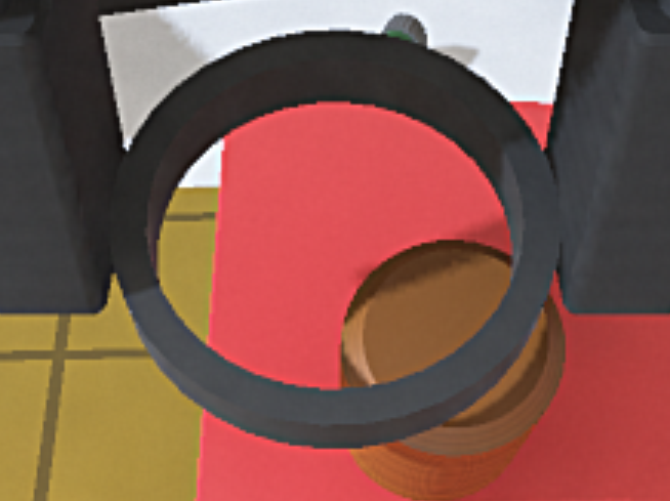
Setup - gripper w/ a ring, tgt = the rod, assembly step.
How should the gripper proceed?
Swing the ring's tail end 6.9° towards the camera, pivoting on its leading end. Move the ring 12 mm right and 5 mm towards the camera. Then push it straight on.
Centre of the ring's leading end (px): [334, 252]
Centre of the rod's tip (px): [455, 337]
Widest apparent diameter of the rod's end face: 186 px
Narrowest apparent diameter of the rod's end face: 176 px
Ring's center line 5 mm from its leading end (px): [334, 216]
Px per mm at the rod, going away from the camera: 10.7
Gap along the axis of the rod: 2 mm
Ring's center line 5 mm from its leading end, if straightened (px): [334, 223]
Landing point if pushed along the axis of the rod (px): [335, 265]
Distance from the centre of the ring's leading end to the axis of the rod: 13 mm
